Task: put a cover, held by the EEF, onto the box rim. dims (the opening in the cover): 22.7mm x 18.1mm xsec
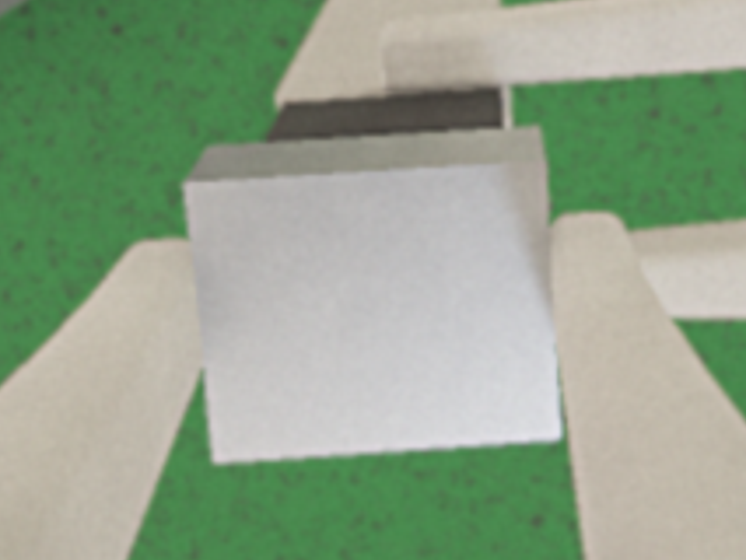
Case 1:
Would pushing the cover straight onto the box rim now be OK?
Yes. It's lined up and straight, so guide it straight on.
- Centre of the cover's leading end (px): [385, 266]
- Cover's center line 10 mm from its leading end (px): [379, 302]
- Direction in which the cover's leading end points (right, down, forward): [-0.07, -0.24, 0.97]
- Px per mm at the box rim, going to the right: 10.8
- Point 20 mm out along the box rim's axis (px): [382, 283]
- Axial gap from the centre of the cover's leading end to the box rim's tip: 15 mm
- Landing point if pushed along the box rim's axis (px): [392, 219]
